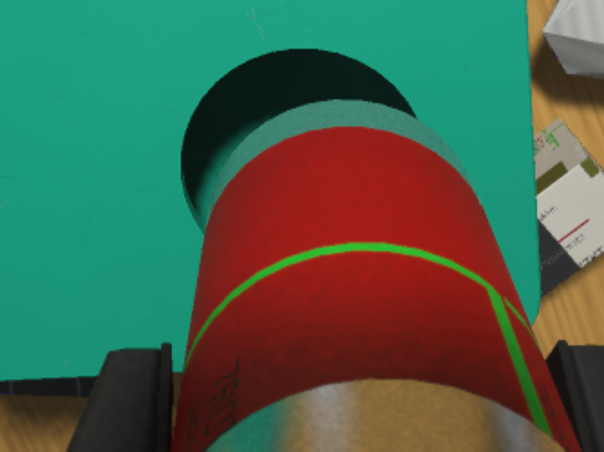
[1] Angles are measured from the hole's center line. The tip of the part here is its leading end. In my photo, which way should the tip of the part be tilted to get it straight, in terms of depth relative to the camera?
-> Away from the camera
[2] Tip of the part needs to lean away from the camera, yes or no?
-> Yes
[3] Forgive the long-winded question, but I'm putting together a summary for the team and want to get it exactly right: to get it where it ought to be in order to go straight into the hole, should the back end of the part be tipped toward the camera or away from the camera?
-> Toward
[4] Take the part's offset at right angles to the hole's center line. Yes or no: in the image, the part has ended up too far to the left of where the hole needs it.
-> No
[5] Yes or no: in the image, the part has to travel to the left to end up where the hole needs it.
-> Yes
